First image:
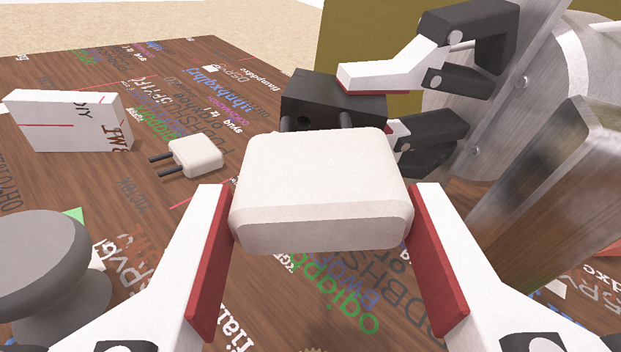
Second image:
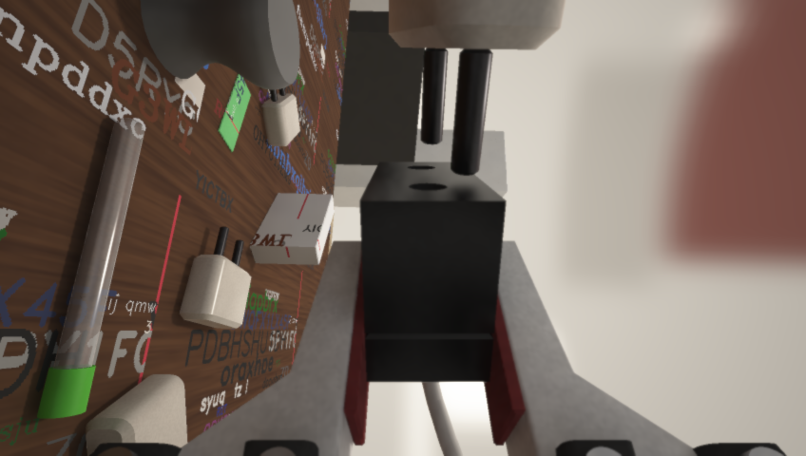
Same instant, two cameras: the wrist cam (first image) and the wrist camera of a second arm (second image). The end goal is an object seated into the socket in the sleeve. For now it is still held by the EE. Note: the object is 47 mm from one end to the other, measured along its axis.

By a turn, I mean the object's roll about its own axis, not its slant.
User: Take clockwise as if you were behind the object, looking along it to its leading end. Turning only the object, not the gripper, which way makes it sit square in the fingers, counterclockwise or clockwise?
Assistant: clockwise
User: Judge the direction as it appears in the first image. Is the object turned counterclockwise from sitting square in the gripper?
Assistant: yes
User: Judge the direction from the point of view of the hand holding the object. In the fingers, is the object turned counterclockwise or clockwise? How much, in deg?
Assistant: counterclockwise, 4.6°
